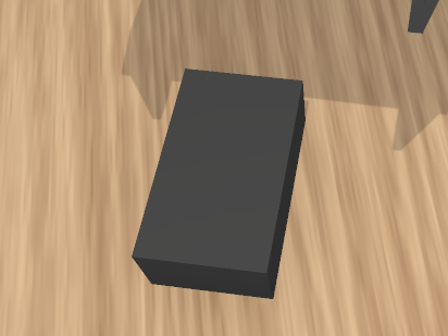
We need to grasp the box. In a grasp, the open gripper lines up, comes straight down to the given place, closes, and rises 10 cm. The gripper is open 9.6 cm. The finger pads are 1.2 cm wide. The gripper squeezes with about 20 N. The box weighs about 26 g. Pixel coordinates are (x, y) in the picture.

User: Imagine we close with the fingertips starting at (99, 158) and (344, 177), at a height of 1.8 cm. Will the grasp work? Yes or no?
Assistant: Yes
